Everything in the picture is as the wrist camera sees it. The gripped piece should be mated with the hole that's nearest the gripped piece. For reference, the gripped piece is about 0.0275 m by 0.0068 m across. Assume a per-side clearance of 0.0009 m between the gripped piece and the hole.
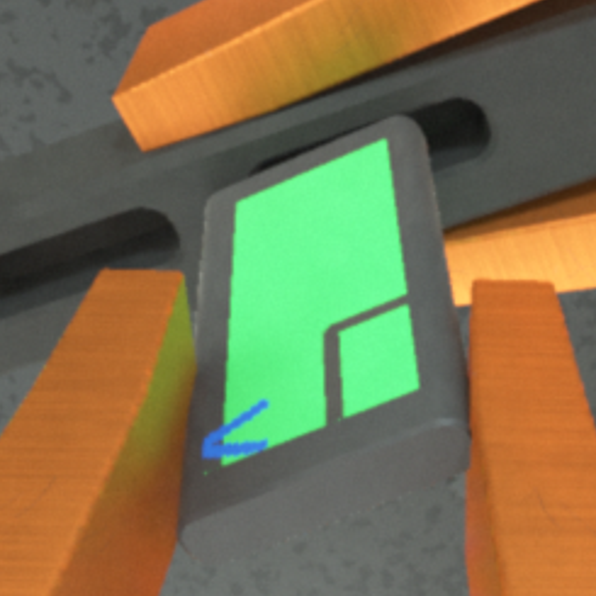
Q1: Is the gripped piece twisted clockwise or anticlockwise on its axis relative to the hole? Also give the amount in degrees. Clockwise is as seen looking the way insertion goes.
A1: anticlockwise, 4 degrees
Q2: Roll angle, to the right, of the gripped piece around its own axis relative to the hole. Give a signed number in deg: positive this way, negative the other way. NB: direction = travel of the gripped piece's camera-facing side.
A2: -4
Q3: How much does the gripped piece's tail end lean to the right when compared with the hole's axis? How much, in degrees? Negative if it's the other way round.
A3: 2
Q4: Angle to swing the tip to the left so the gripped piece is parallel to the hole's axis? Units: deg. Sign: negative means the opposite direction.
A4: -2
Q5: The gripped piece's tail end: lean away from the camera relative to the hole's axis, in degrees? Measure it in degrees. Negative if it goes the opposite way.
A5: 1
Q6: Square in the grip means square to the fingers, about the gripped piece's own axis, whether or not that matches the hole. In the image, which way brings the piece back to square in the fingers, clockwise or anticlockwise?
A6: clockwise
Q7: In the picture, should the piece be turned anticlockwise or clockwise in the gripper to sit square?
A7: clockwise
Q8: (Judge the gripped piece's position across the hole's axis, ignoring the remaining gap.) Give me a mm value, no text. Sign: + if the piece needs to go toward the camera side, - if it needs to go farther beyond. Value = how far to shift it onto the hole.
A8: 1.4
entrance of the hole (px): (371, 163)
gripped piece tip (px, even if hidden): (315, 175)
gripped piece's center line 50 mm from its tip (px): (326, 467)
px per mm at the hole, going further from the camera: 7.5
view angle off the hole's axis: 29 degrees
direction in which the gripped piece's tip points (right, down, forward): [-0.12, -0.61, 0.78]
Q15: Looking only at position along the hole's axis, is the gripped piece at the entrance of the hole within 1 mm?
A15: yes
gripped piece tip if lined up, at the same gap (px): (372, 165)
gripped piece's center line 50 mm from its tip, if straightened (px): (307, 460)
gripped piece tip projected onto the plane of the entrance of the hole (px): (315, 173)
